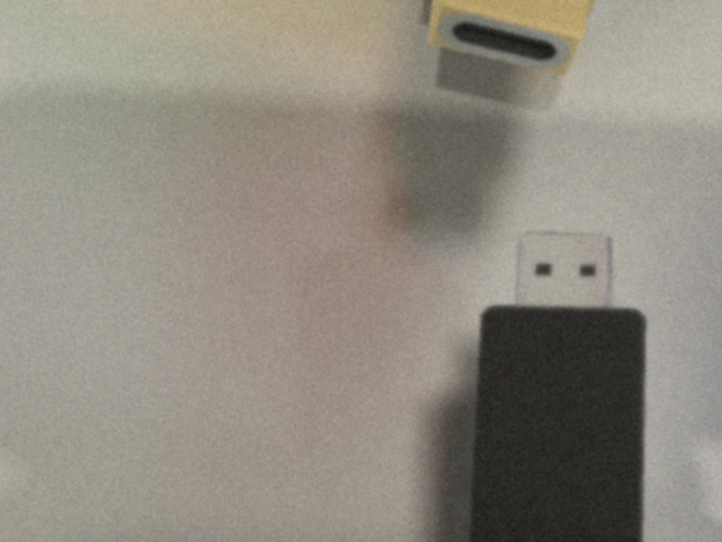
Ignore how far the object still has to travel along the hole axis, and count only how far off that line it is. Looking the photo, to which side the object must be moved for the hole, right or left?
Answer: Left

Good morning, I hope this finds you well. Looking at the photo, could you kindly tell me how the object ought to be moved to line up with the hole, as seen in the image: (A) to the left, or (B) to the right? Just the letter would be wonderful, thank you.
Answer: A

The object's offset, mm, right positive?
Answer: 6.5 mm

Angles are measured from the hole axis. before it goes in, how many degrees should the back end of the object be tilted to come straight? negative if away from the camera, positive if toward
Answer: +5°

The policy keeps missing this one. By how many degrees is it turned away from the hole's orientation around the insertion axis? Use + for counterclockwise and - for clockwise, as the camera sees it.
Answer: 17°

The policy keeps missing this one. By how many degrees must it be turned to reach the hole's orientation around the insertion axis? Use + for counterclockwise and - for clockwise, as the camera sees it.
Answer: -17°

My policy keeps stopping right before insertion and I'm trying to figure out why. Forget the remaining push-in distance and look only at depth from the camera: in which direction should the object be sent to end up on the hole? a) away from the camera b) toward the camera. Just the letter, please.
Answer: b

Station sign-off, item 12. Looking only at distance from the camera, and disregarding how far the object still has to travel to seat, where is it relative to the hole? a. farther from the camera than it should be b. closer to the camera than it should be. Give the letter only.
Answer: a

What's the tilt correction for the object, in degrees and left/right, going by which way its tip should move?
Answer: 2° right

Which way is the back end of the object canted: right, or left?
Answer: It's canted right.
